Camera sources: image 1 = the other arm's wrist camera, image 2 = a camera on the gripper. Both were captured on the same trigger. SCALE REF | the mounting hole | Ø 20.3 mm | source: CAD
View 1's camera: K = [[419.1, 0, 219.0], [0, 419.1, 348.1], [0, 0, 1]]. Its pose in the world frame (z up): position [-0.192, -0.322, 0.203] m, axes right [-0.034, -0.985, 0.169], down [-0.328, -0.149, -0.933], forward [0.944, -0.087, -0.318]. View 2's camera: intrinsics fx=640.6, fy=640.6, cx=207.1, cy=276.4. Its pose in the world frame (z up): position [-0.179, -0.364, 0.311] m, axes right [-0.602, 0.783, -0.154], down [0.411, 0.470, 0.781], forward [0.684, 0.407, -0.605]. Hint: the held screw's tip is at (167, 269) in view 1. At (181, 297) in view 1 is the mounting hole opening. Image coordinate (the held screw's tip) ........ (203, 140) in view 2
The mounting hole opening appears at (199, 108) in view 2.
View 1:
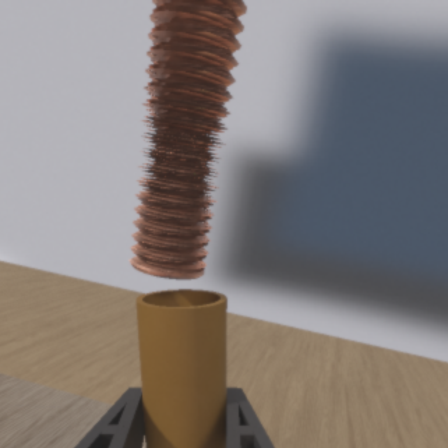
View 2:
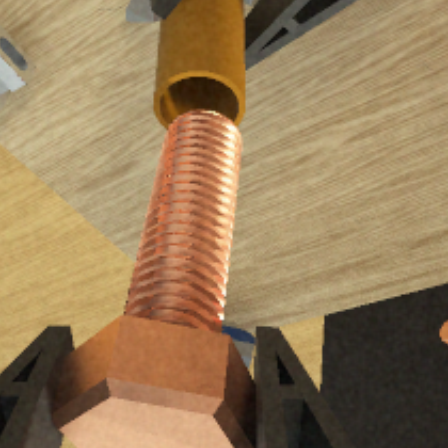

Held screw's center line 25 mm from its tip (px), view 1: (180, 165)
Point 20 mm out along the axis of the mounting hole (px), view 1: (179, 217)
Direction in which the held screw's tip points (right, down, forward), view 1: [-0.17, 0.90, 0.40]
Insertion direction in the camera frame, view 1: [0.00, 0.94, 0.33]
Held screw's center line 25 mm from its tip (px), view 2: (192, 206)
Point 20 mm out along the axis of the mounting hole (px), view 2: (197, 167)
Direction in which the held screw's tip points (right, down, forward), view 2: [0.10, -0.75, 0.66]
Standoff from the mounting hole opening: 7.0 mm
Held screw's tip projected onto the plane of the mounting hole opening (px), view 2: (204, 120)
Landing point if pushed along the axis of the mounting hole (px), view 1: (168, 295)
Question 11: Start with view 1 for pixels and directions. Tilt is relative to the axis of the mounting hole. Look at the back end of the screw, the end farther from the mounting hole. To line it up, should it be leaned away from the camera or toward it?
Away
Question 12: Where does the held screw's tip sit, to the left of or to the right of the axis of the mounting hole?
Left
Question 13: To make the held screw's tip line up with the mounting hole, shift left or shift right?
Right
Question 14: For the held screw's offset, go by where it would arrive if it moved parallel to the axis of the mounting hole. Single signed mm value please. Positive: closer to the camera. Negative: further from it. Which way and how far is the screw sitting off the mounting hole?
-2.9
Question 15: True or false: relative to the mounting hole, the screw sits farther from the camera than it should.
True
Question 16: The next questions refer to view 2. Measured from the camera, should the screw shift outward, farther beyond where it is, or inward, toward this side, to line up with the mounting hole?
Inward
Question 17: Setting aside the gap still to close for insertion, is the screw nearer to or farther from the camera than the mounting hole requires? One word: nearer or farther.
farther
